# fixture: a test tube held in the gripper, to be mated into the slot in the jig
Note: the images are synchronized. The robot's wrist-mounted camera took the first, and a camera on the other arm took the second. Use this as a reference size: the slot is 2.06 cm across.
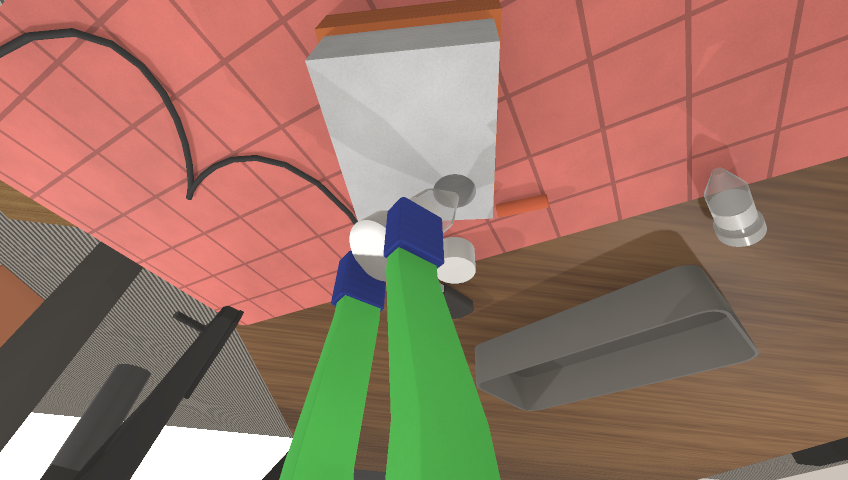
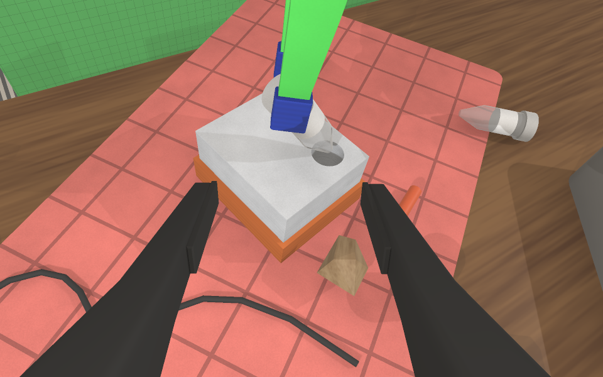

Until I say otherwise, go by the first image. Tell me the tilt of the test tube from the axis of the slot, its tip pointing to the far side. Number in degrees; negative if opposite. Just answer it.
18.5

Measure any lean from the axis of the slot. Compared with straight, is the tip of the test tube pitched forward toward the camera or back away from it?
The tip is pitched back away from the camera.

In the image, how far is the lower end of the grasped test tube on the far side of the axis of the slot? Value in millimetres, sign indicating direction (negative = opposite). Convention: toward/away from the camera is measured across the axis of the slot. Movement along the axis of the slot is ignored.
0.1

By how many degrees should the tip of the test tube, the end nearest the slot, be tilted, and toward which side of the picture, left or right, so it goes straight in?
28.0° to the left

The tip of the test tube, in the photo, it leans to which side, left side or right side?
right
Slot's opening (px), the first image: (454, 191)
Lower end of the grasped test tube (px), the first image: (454, 197)
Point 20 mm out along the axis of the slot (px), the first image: (454, 220)
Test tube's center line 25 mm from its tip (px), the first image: (426, 216)
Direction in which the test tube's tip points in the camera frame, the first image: [0.54, -0.41, 0.74]
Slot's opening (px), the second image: (327, 153)
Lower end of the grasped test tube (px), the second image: (328, 149)
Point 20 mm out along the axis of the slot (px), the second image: (333, 131)
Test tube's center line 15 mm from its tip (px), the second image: (318, 136)
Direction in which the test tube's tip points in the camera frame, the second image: [0.45, 0.41, 0.79]
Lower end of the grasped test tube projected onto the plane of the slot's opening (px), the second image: (327, 153)
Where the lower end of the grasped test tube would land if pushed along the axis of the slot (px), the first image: (454, 192)
